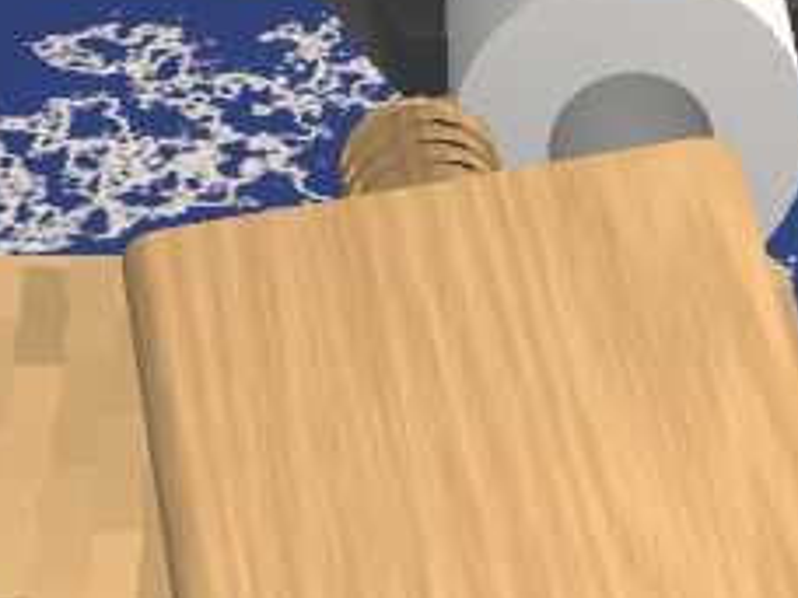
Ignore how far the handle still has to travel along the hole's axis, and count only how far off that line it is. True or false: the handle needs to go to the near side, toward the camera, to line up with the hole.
False
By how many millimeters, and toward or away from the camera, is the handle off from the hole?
0.8 mm toward the camera.
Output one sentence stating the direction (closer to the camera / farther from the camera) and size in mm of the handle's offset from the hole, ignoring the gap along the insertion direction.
The handle is 0.8 mm closer to the camera.
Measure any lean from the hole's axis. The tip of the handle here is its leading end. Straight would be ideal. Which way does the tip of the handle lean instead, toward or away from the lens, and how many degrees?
Toward the lens, 7°
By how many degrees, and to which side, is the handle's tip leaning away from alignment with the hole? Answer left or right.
8 degrees, left
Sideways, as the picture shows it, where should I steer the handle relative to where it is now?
Further right
